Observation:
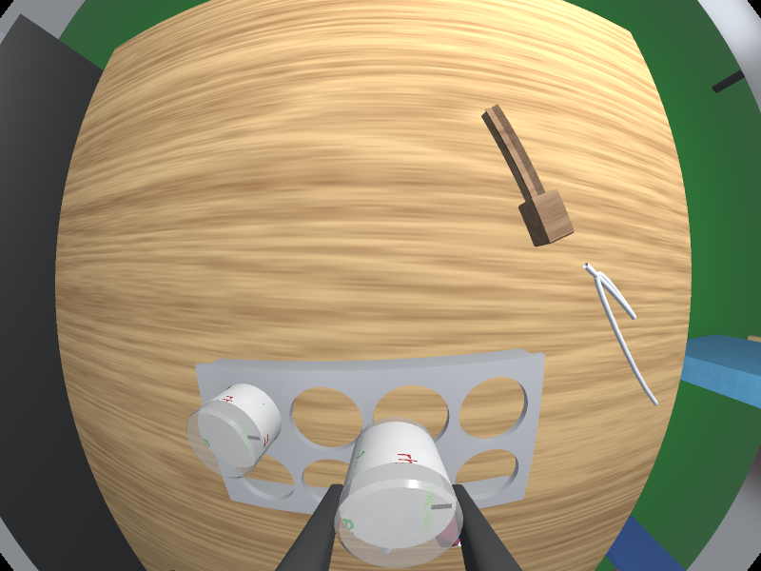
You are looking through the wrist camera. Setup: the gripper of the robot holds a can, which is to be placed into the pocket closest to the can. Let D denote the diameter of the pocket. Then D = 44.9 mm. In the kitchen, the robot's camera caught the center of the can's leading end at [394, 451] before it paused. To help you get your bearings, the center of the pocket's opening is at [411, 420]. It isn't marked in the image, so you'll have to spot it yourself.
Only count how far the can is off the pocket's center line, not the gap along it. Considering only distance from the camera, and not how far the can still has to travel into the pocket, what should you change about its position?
Move it closer to the camera
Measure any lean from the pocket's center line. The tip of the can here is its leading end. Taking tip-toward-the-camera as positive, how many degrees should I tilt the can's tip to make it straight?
8 degrees
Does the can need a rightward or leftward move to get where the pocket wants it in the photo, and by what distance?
Rightward, 10.7 mm
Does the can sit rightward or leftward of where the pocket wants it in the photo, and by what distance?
Leftward, 10.7 mm
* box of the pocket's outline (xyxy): [372, 385, 449, 451]
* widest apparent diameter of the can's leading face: 73 px
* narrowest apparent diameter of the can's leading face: 62 px
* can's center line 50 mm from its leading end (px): [397, 502]
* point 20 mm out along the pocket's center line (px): [413, 437]
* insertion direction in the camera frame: [0.03, -0.02, 1.00]
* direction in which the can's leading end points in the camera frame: [0.02, 0.13, 0.99]
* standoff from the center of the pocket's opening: 15.7 mm
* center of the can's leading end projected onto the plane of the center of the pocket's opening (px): [394, 437]
